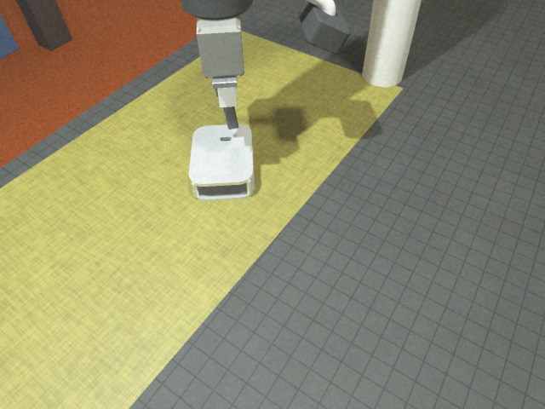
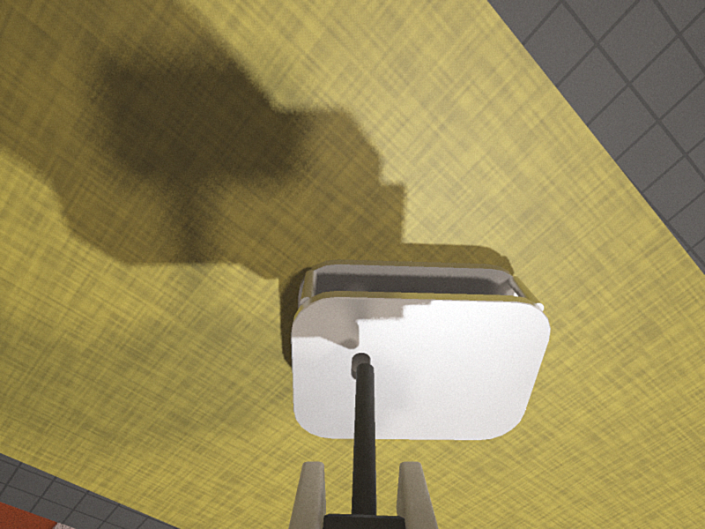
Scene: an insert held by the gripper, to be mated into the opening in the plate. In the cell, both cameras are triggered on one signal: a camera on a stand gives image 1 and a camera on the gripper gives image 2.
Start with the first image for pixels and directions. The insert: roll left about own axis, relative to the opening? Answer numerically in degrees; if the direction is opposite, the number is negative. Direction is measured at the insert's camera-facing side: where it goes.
-3
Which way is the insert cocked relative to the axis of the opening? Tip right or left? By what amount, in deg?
right, 5°
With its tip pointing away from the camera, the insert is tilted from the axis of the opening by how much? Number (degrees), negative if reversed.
-4
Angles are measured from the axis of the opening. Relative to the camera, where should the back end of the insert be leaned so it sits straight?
Toward the camera
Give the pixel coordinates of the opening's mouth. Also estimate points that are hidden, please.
(225, 138)
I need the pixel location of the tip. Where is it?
(233, 127)
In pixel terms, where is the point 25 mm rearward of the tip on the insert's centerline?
(229, 108)
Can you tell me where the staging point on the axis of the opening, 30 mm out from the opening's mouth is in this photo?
(222, 118)
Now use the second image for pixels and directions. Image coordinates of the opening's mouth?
(360, 367)
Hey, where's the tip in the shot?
(365, 376)
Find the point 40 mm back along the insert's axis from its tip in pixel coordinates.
(363, 504)
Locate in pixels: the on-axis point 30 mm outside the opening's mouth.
(365, 432)
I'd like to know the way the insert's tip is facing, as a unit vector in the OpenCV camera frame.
[0.03, -0.53, 0.85]
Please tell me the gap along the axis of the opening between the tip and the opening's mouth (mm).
16.5 mm
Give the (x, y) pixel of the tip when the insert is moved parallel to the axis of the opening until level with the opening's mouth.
(362, 345)
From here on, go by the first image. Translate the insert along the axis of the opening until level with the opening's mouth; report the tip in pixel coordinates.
(234, 138)
